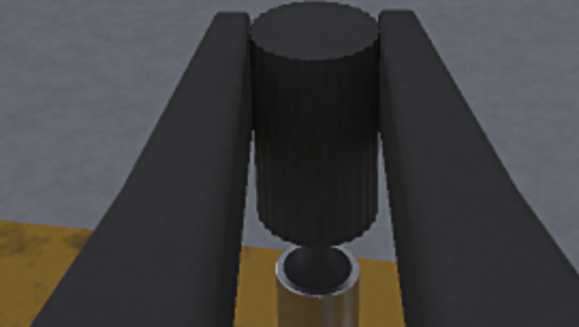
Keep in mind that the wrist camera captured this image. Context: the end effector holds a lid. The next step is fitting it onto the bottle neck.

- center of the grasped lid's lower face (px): (317, 208)
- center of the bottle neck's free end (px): (317, 266)
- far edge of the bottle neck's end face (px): (317, 239)
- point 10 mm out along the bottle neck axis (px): (316, 214)
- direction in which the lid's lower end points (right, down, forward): [0.04, 0.92, 0.40]
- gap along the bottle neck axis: 10.6 mm
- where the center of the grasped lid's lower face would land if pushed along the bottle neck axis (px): (317, 263)
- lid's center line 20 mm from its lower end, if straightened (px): (315, 94)
